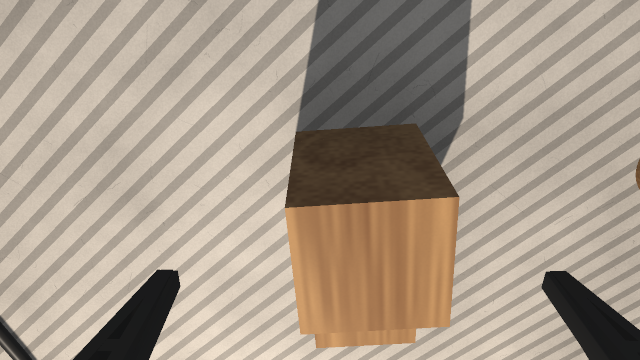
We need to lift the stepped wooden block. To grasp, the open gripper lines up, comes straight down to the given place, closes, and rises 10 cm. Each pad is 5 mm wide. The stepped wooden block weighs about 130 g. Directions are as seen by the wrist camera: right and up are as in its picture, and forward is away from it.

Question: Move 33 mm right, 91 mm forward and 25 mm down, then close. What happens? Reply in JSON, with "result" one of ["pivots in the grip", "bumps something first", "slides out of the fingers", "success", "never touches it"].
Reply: {"result": "never touches it"}

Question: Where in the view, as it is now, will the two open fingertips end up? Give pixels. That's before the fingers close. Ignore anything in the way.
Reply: (319, 289) and (515, 290)

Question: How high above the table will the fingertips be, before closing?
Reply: 27 mm
